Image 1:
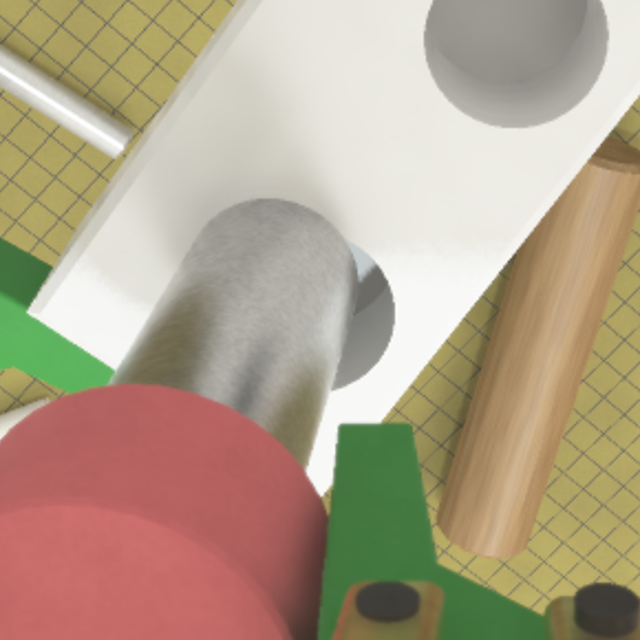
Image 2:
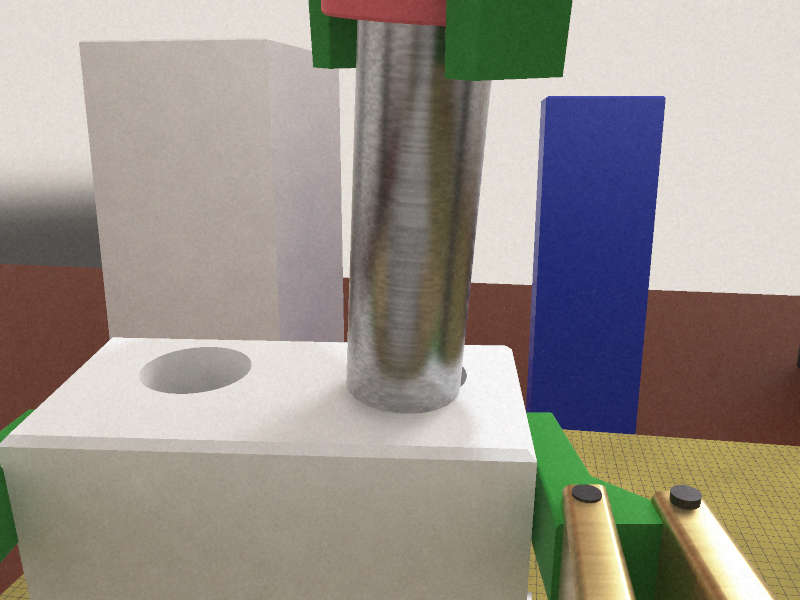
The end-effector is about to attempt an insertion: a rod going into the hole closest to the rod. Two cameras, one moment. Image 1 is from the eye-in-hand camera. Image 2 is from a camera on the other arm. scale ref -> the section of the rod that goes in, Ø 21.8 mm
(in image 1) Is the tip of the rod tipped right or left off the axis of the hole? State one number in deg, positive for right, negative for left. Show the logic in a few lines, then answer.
Tip at (272, 281)
50 mm back along its center line: (187, 472)
If it were straight, that would be at (229, 466)
The difference has a component of 40.6 px left
At about 10.49 px/mm, that's 40.6 / 10.49 = 3.9 mm
Its tail end leans asin(3.9 / 50) = 4° that way, so its tip points right
=> 4
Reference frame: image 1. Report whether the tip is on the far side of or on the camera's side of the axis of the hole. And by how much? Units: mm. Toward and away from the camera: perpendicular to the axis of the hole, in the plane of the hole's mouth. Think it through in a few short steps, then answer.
Image 1: tip at (272, 281), hole at (307, 313)
Image 2: tip at (403, 382), hole at (411, 373)
Let g be the gap along the axis, d the offset away from image 1's camera, and s the offset to the right in image 1
s ≈ -5.2 mm
In image 1 it looks -3.3 mm out along the axis: 0.38 g + 0.93 d + 0.03 s = -3.3
In image 2 it looks -1.7 mm out along the axis: 0.9 g + 0.17 d + 0.4 s = -1.7
Solving: g = 1.1 mm, d = -3.9 mm
=> 3.9 mm to the camera's side
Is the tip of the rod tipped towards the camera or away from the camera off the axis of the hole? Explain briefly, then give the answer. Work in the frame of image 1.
If it were straight, the rod would be seen about 21° from end-on
It's seen about 23° from end-on
Its tail end leans 23 - 21 = 2° away from the camera, so its tip points towards the camera
=> towards
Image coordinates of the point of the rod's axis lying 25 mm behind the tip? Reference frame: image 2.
(411, 260)
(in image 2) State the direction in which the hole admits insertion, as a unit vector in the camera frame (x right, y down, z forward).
[0.00, 0.94, 0.35]
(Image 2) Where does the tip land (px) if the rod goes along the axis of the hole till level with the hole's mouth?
(403, 387)
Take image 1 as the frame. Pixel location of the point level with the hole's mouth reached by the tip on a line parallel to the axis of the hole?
(272, 278)
